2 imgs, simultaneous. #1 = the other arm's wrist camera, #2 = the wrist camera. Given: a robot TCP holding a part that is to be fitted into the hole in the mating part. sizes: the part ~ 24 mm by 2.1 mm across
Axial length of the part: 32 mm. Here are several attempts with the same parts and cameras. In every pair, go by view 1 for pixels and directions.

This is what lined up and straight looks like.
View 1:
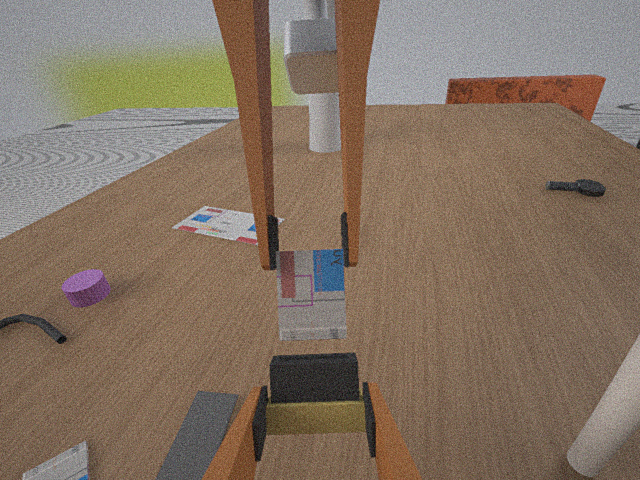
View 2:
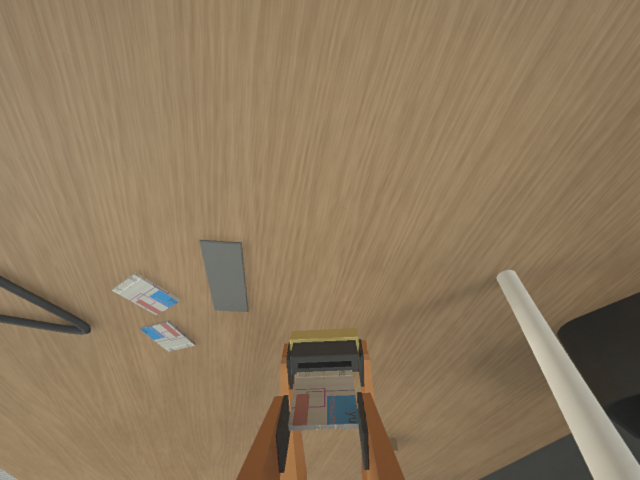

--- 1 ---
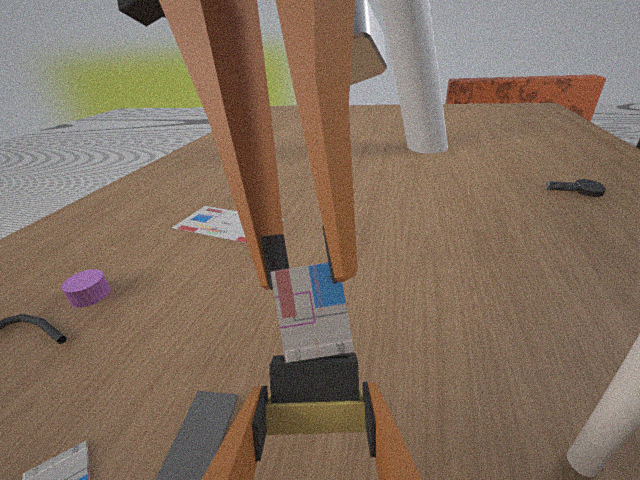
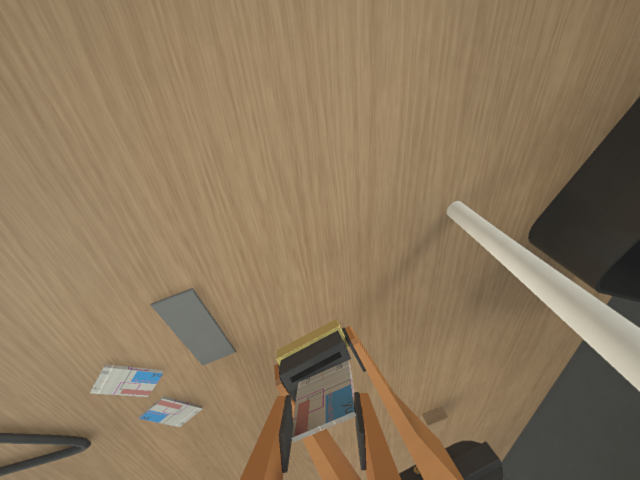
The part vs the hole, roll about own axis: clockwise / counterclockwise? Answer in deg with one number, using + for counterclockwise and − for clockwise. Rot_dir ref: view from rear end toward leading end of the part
-1

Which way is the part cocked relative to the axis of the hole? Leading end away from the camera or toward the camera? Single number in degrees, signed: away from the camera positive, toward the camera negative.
0

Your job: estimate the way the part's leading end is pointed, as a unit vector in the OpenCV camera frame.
[0.17, 0.99, 0.00]

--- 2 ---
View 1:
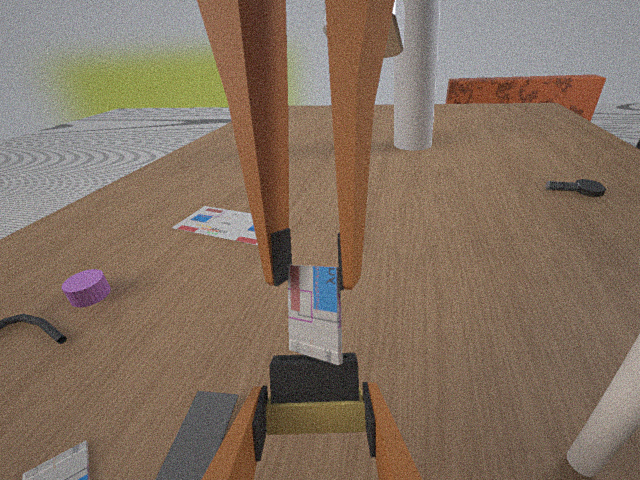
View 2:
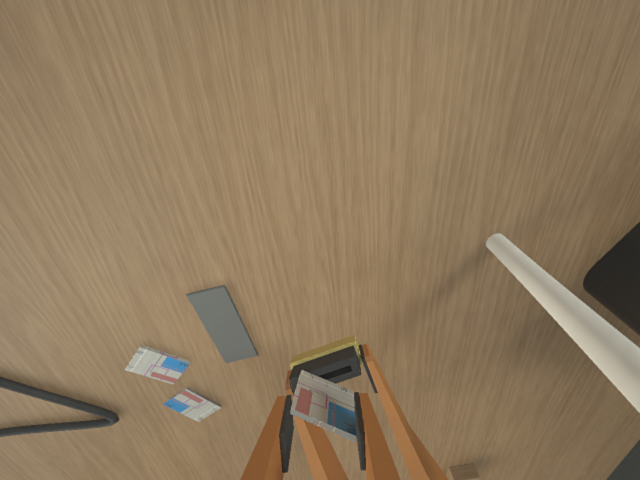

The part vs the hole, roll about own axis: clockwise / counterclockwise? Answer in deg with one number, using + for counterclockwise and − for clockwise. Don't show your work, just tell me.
-42

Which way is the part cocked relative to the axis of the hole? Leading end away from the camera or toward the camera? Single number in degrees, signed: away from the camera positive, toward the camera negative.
-1

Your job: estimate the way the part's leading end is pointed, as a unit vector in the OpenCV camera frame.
[0.02, 1.00, 0.00]

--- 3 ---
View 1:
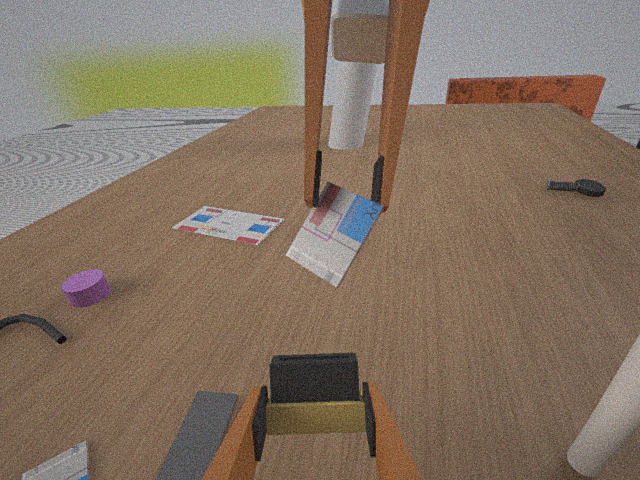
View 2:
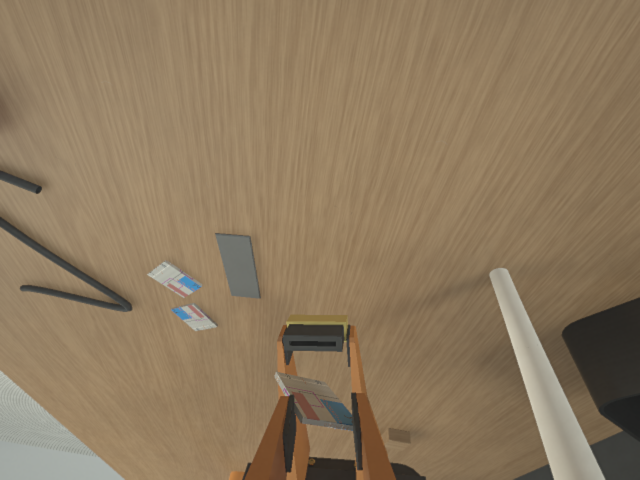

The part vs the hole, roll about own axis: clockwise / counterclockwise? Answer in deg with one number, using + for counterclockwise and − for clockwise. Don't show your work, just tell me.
-27

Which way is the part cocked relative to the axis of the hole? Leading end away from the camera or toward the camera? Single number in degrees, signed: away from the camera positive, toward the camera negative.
0

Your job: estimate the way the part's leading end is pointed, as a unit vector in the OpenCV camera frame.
[-0.50, 0.87, -0.01]

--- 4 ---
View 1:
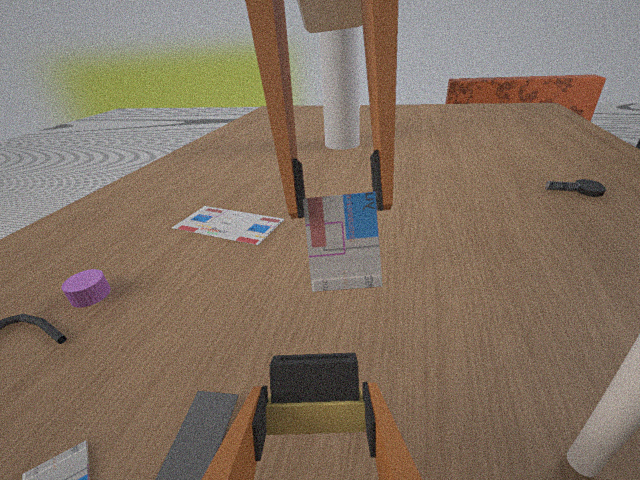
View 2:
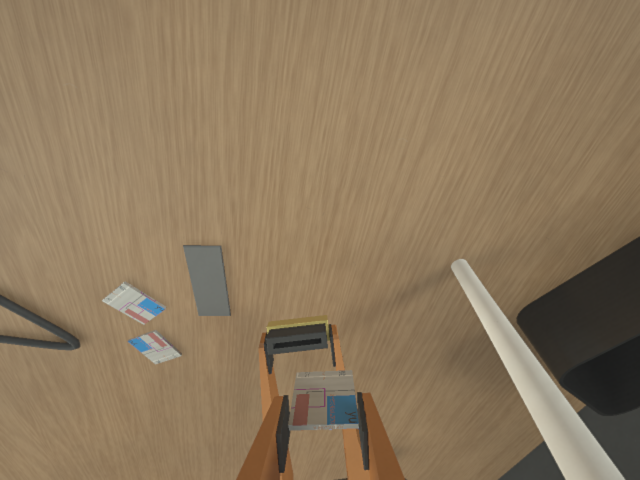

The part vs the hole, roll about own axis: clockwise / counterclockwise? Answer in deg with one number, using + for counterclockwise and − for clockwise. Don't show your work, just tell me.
-3

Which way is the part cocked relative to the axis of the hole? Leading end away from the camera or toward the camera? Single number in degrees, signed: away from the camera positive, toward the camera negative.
6

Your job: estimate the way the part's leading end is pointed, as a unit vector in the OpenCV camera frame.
[0.09, 0.99, 0.11]
